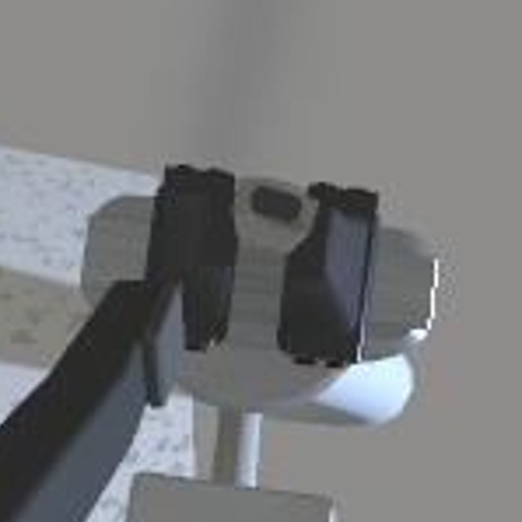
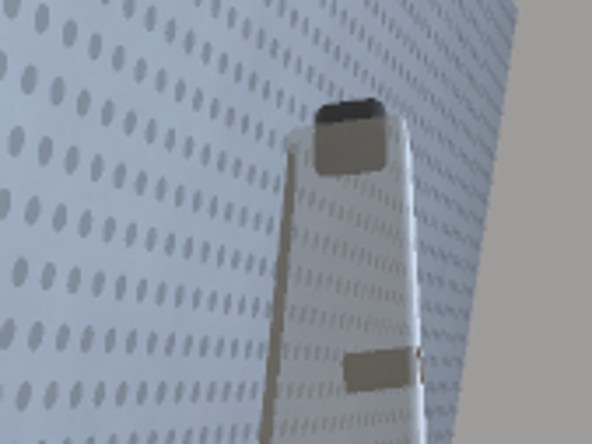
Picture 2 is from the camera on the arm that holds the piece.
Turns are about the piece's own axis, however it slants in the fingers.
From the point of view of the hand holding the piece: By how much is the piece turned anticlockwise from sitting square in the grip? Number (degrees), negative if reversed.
10
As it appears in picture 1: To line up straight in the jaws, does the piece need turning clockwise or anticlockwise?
Anticlockwise
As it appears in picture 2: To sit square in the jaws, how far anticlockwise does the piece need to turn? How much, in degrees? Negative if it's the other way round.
-10
